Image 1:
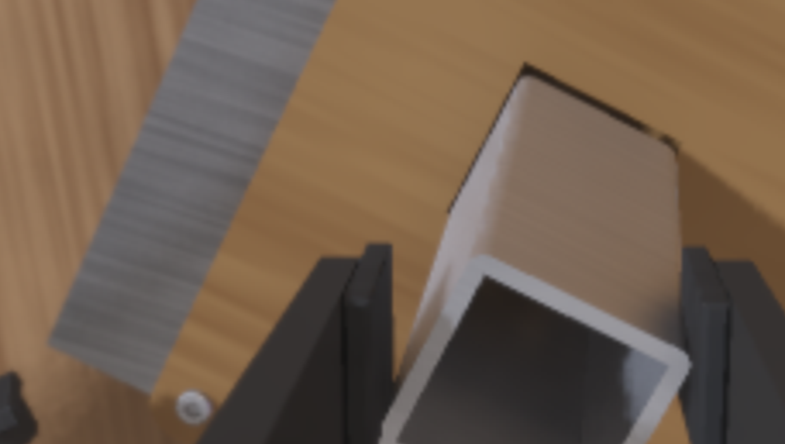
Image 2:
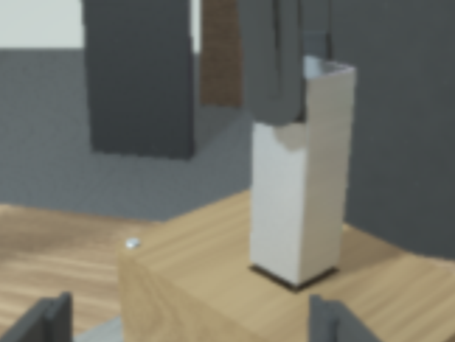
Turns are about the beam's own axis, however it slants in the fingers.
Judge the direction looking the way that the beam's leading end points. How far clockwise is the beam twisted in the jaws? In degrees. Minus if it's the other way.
26
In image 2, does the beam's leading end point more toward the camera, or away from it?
away
